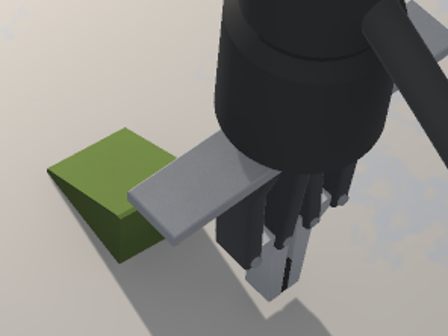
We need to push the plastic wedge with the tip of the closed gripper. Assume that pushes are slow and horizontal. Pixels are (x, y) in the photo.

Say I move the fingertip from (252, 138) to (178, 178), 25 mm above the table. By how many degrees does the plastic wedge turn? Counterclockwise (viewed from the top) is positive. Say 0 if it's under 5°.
-12
